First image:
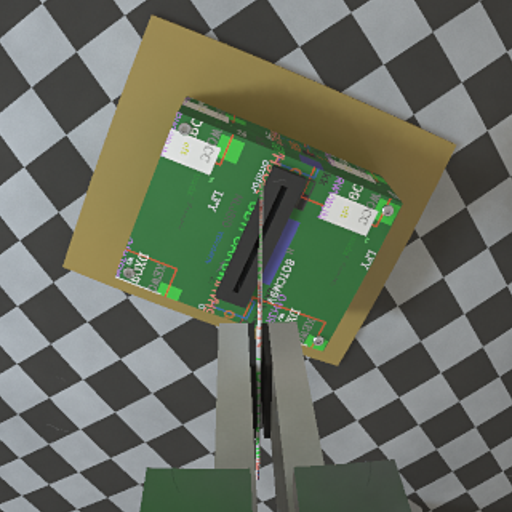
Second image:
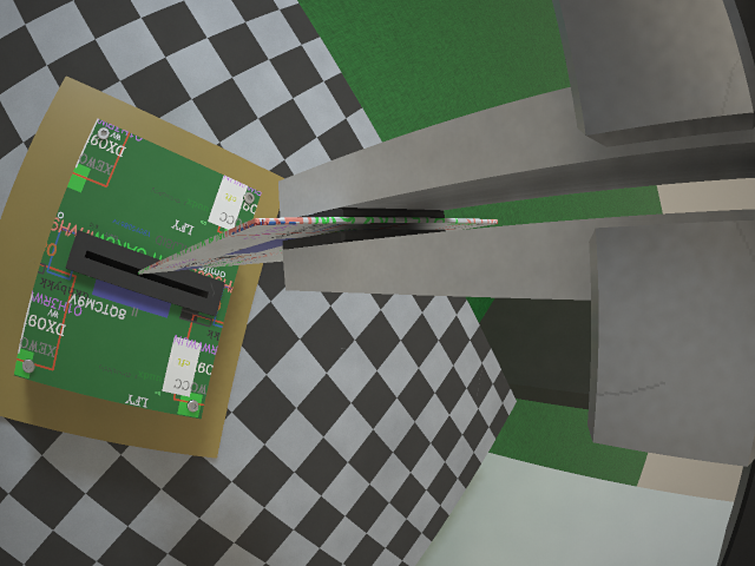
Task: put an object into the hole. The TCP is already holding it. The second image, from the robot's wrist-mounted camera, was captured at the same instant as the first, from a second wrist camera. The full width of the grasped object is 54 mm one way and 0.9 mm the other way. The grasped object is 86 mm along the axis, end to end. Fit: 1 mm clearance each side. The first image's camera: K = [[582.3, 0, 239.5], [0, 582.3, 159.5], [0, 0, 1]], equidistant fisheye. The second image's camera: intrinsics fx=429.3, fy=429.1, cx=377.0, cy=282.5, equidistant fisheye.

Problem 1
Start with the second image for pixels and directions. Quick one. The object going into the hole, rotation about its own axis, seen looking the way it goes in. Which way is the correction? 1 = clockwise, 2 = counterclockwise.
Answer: 1
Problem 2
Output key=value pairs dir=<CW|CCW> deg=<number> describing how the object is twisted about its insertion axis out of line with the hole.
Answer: dir=CCW deg=23
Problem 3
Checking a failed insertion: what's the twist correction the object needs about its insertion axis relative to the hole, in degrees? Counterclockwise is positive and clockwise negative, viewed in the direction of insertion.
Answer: -23°
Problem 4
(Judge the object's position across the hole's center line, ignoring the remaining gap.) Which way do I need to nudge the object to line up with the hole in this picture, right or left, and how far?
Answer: Left, 15.0 mm
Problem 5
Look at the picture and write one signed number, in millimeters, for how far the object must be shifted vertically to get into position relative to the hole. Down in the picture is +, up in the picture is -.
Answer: +2.3 mm
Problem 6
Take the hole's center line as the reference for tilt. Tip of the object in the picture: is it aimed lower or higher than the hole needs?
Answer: lower
